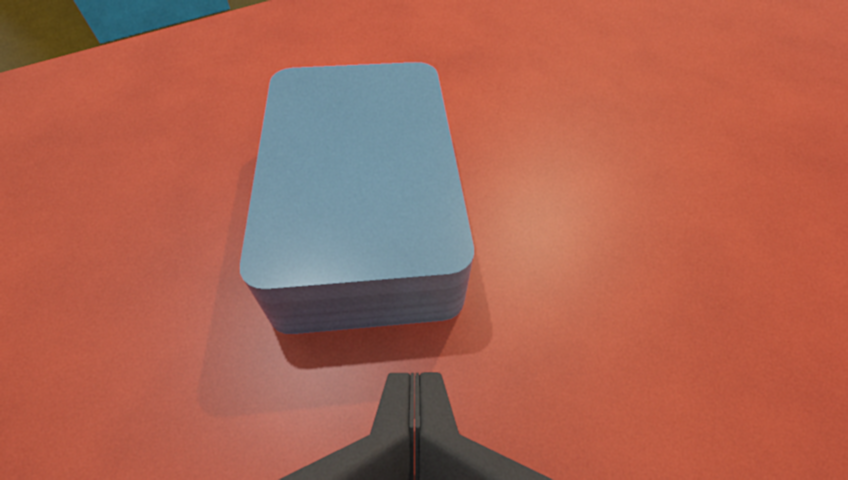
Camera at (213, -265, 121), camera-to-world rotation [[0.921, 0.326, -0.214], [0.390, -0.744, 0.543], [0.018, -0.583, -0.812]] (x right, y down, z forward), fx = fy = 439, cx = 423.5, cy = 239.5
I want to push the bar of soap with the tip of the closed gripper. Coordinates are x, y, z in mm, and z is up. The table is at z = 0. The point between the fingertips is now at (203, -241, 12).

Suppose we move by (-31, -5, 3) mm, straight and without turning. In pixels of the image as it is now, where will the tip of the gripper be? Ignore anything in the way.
(289, 382)

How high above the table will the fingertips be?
15 mm

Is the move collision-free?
Yes

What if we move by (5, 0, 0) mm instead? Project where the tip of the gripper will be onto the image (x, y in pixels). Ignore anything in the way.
(433, 427)

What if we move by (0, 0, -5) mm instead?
(414, 424)

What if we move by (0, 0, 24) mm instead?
(414, 387)
